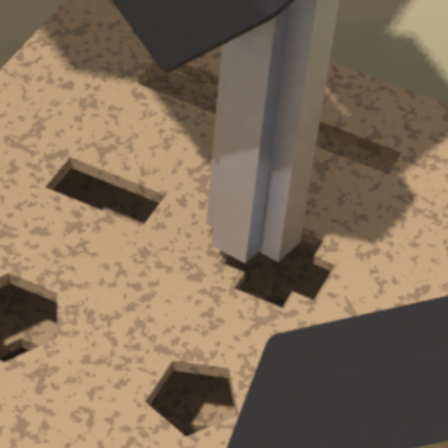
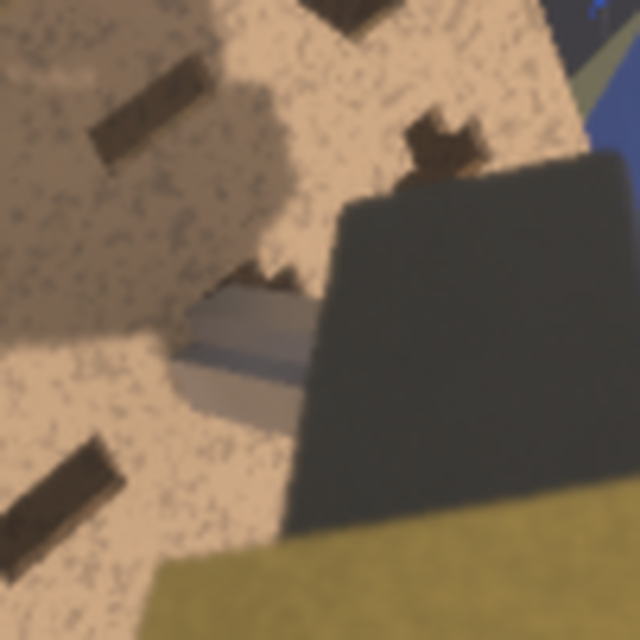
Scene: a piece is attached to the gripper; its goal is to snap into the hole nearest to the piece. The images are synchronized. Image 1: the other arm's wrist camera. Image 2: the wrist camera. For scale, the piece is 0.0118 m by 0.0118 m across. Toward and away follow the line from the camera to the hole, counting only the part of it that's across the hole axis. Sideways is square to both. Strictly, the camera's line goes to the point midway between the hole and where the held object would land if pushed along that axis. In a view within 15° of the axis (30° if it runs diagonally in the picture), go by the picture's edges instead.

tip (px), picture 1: [252, 236]
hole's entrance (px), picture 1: [280, 261]
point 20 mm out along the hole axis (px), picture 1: [288, 154]
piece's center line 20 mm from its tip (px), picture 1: [268, 114]
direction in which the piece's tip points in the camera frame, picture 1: [-0.16, 0.67, 0.73]
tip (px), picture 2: [224, 353]
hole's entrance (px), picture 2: [260, 331]
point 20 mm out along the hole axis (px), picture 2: [401, 379]
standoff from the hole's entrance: 0.9 mm
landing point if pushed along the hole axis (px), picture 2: [218, 350]
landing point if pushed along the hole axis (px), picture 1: [252, 241]

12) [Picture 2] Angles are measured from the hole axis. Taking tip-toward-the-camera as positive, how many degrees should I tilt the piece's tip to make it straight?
7 degrees

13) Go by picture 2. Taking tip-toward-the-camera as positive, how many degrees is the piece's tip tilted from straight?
-7 degrees

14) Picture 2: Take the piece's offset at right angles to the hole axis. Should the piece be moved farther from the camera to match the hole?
Yes

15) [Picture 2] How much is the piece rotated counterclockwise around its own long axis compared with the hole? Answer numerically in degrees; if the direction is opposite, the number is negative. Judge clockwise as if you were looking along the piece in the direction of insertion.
-9

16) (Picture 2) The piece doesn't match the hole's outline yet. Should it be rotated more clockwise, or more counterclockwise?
It should be rotated more counterclockwise.

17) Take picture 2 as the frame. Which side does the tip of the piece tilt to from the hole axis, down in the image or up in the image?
down

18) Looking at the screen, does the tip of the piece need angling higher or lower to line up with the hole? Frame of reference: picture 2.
Higher

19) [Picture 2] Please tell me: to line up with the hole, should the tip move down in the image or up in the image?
up
